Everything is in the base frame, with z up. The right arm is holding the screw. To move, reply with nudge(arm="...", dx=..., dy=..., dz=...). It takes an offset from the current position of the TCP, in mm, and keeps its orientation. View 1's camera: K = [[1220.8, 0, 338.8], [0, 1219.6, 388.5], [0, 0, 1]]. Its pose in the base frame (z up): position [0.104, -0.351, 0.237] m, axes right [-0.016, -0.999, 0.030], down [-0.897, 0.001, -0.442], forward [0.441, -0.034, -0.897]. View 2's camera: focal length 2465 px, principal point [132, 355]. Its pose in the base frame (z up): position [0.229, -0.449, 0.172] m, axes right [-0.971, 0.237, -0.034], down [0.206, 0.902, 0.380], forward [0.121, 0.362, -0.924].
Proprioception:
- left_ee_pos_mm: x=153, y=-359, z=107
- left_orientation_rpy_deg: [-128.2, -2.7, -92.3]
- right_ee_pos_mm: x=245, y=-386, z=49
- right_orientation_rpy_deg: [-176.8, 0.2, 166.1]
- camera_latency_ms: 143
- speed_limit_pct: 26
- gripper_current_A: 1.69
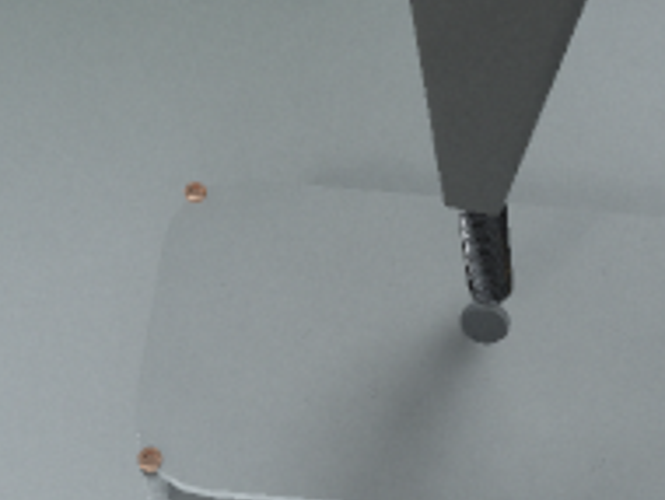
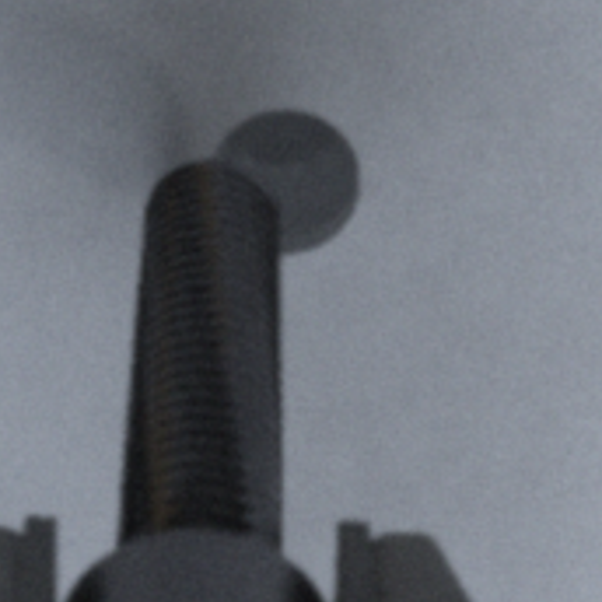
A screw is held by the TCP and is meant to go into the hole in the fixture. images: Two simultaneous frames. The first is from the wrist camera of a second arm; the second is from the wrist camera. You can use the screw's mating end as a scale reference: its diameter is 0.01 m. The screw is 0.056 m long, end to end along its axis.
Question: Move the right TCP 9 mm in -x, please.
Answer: nudge(arm="right", dx=-9, dy=0, dz=0)
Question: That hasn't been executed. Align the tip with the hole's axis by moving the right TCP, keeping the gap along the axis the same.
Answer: nudge(arm="right", dx=-5, dy=1, dz=0)
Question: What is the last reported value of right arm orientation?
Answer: [-176.8, 0.2, 166.1]
